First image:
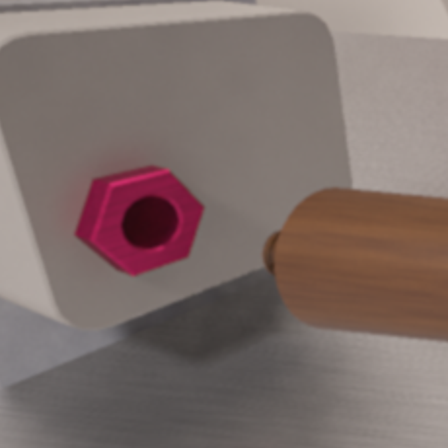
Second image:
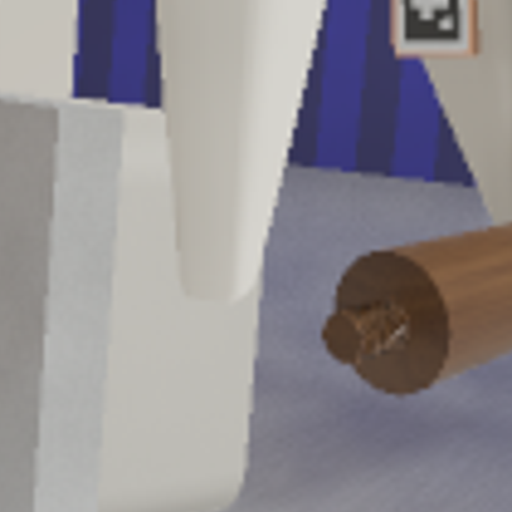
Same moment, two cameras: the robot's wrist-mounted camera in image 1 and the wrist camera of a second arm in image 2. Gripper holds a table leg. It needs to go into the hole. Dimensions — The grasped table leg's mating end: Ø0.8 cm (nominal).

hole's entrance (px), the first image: [152, 223]
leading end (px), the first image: [282, 253]
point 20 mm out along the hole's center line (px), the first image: [231, 247]
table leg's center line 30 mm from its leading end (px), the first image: [435, 268]
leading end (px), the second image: [341, 338]
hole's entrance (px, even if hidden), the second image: [201, 357]
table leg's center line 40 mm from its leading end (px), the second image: [500, 288]
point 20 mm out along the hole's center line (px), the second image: [307, 347]
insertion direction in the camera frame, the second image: [-0.76, 0.04, -0.65]
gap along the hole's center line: 29.1 mm
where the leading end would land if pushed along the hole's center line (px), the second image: [191, 353]
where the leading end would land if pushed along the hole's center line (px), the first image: [164, 218]
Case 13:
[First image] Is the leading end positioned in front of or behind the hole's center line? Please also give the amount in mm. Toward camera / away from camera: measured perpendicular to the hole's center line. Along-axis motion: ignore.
behind, 1.6 mm
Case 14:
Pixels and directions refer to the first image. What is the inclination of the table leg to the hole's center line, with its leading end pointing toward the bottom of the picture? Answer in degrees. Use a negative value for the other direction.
8
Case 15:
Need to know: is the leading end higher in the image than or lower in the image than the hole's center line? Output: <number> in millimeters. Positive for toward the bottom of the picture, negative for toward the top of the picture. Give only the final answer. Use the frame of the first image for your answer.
-1.4
